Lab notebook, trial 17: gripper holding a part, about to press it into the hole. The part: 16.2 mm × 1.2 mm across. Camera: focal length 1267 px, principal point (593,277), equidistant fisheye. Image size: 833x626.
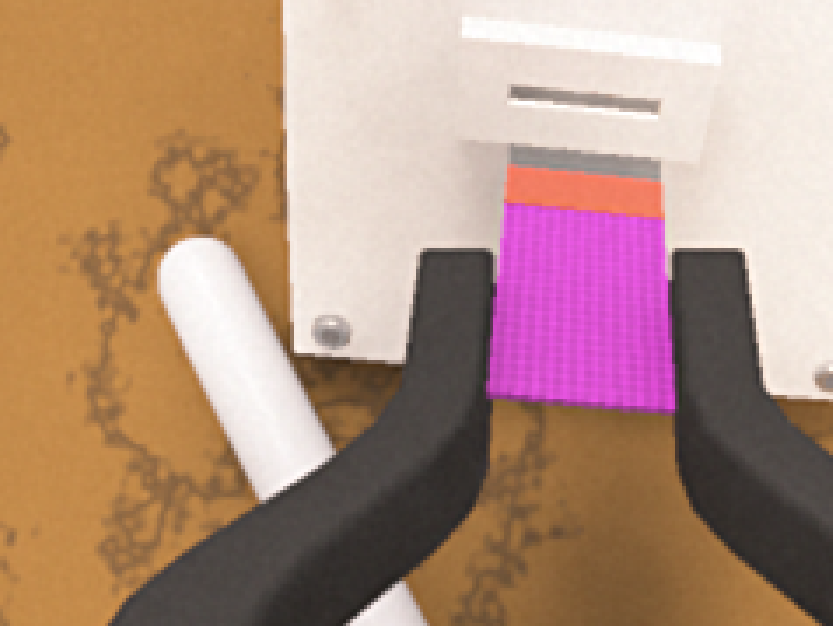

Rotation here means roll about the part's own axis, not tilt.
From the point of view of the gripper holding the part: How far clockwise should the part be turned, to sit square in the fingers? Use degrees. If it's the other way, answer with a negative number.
-7
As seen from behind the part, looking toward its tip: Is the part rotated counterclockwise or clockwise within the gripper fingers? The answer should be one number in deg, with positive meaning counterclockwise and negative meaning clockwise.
-7
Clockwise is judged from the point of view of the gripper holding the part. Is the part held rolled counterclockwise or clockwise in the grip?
Clockwise
